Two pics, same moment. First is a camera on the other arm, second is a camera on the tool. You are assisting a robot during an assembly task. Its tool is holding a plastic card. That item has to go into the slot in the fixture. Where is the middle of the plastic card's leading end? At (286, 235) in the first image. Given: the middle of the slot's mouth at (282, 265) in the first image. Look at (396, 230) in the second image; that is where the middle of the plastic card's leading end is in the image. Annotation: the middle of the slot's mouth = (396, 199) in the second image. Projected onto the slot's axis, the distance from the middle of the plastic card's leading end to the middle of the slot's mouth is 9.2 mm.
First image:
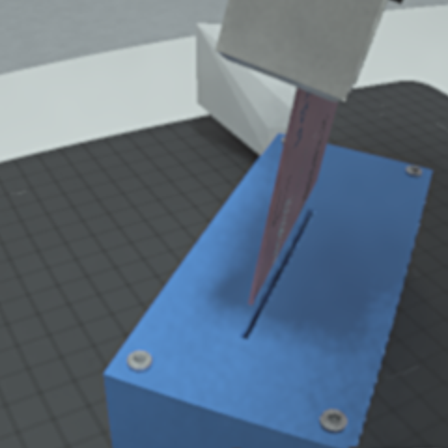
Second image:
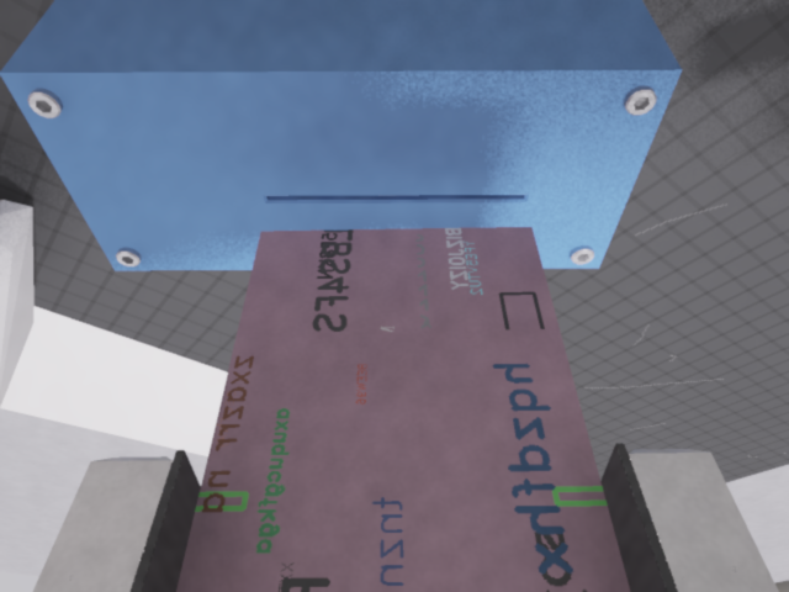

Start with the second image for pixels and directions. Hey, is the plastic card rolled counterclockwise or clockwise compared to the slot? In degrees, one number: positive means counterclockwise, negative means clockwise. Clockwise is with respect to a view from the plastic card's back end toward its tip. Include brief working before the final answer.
Across its tip, its midline runs from (268, 232) to (524, 227)
Matched to the slot, that would run from (268, 230) to (524, 229)
So it's rolled about 1° counterclockwise
Answer: 1
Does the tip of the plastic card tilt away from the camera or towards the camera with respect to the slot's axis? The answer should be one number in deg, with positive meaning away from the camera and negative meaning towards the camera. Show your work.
If it were straight, the plastic card would be seen about 45° from end-on
It's seen about 40° from end-on
Its back end leans 45 - 40 = 5° towards the camera, so its tip points away from the camera
Answer: 5
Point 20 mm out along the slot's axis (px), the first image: (291, 195)
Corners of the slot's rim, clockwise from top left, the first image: (308, 211), (312, 212), (249, 334), (243, 333)
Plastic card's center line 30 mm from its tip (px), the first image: (314, 123)
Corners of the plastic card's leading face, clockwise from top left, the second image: (268, 230), (524, 226), (524, 229), (268, 233)
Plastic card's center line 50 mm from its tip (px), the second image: (400, 459)
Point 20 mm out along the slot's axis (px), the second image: (396, 271)
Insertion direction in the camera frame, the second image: [0.00, -0.79, 0.62]
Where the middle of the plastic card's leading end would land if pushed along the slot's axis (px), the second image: (396, 198)
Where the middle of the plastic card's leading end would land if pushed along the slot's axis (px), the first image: (282, 265)
